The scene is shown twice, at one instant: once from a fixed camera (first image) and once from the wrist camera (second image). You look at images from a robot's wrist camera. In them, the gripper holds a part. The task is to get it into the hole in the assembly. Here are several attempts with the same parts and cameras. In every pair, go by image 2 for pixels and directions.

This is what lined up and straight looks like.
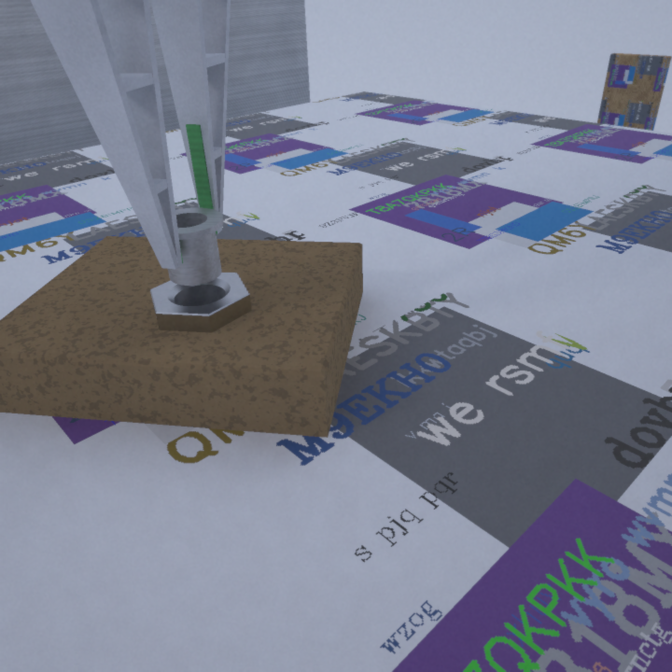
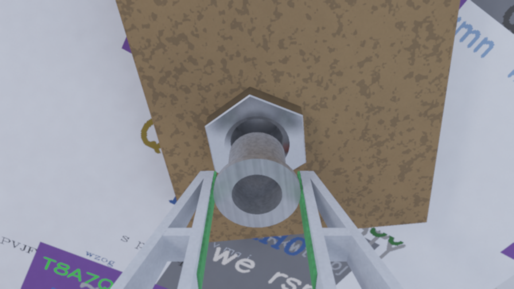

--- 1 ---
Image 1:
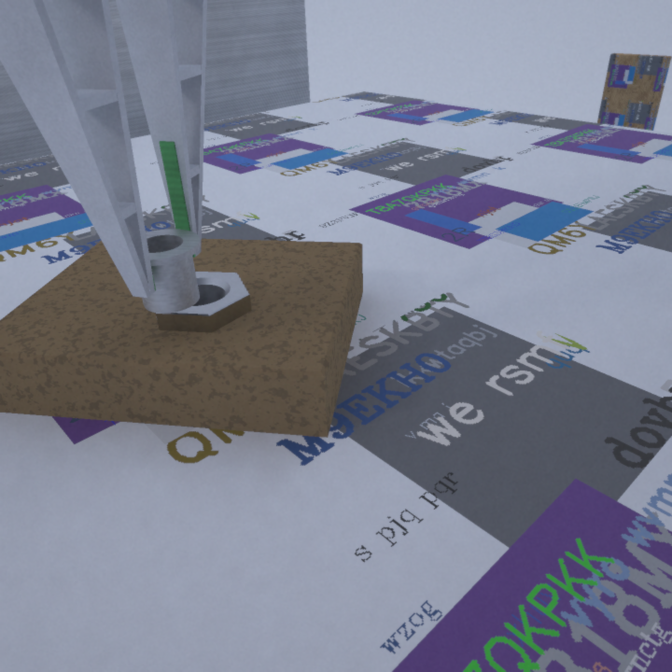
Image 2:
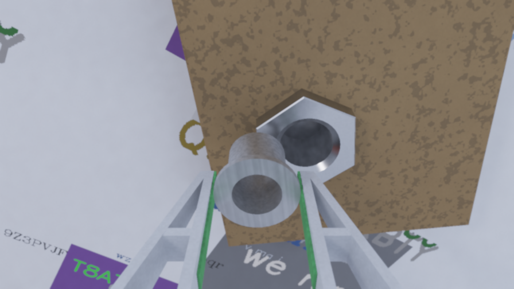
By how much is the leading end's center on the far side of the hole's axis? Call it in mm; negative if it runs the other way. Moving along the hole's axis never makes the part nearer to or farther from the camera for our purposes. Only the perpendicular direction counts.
-2.2
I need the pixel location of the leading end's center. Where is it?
[257, 156]
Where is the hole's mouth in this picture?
[307, 147]
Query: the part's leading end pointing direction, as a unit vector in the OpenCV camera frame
[0.00, -0.52, 0.86]

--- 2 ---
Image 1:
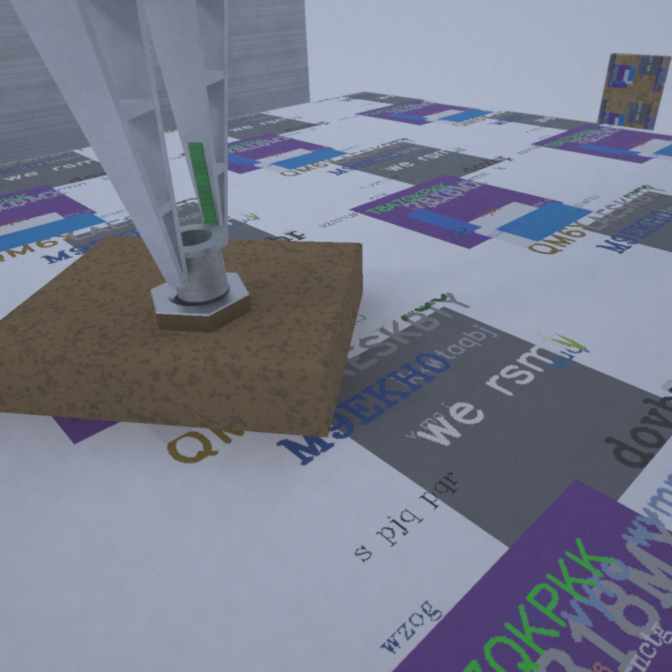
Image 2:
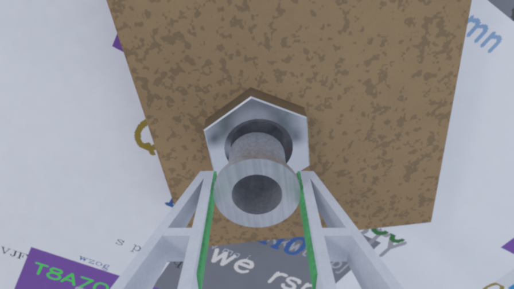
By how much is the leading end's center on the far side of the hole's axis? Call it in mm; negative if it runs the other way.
2.1
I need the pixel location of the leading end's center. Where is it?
[257, 156]
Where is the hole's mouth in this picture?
[258, 148]
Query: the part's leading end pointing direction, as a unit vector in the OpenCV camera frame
[0.00, -0.52, 0.86]

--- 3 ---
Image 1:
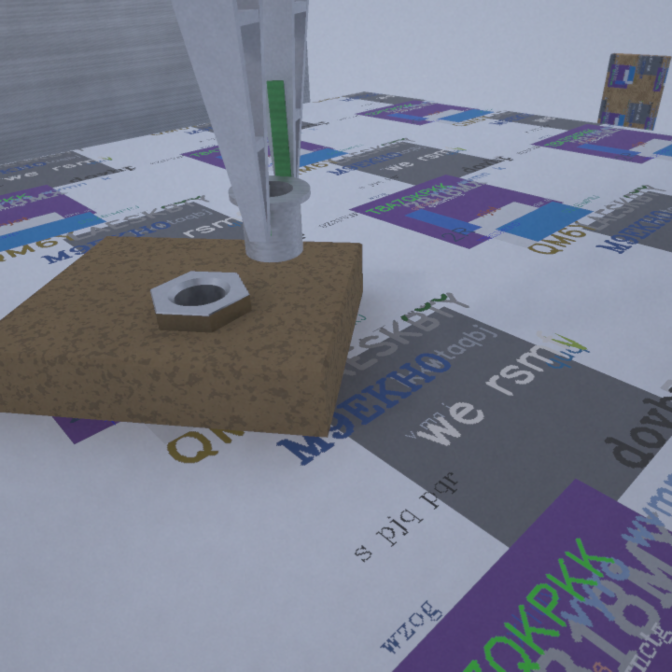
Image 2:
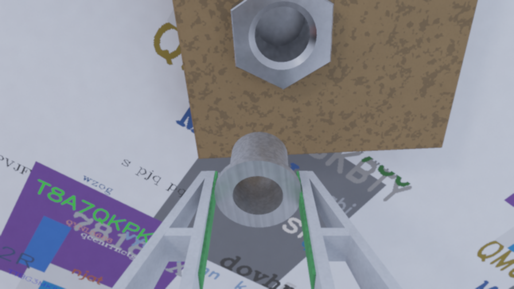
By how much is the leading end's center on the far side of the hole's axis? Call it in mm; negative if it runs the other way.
31.4
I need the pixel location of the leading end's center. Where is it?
[259, 155]
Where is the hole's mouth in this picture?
[282, 37]
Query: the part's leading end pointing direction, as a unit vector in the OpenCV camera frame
[0.03, -0.54, 0.84]
